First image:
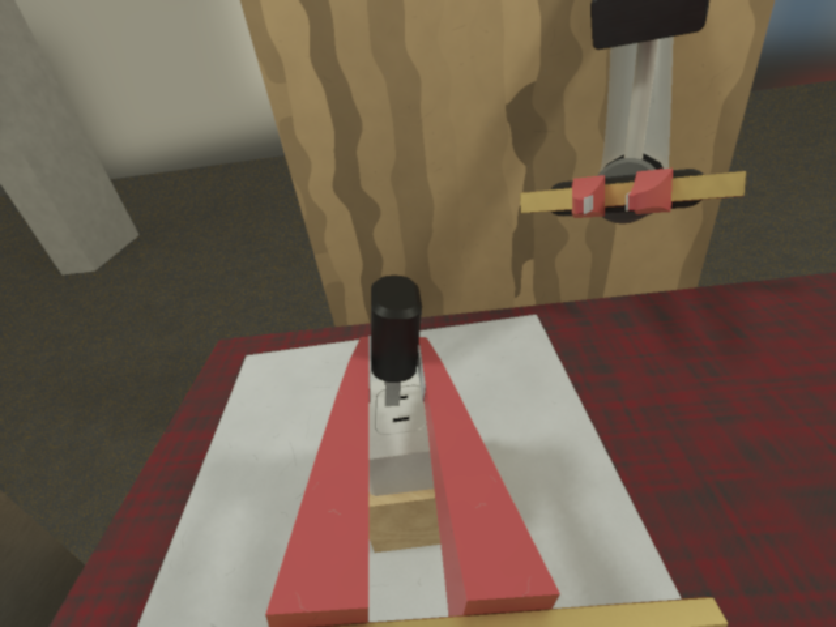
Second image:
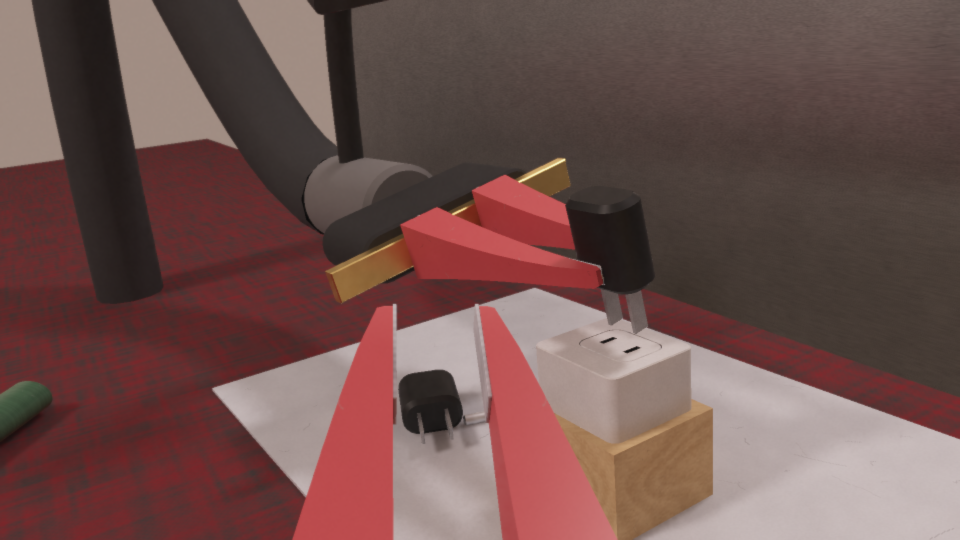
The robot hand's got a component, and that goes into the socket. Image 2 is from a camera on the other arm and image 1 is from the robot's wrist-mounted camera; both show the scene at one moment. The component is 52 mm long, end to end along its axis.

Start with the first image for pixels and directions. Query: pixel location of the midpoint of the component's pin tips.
(391, 395)
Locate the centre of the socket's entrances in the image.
(400, 408)
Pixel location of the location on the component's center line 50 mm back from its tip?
(396, 297)
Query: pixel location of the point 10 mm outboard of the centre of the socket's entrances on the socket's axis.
(397, 392)
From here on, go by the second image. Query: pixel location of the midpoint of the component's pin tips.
(628, 326)
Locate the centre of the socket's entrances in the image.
(619, 344)
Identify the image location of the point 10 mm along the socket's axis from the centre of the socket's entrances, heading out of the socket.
(618, 319)
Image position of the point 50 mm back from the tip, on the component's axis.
(602, 201)
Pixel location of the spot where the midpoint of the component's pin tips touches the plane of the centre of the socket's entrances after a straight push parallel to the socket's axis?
(628, 344)
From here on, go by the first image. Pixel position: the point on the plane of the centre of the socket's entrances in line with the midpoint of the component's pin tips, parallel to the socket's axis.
(394, 406)
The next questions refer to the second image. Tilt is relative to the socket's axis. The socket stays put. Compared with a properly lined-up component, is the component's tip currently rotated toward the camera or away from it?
The tip is rotated 7° away from the camera.
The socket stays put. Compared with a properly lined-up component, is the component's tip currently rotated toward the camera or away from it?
The tip is rotated 7° away from the camera.
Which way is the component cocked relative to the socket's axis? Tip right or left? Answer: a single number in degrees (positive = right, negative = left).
9
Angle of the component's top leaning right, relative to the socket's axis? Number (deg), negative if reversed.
-9
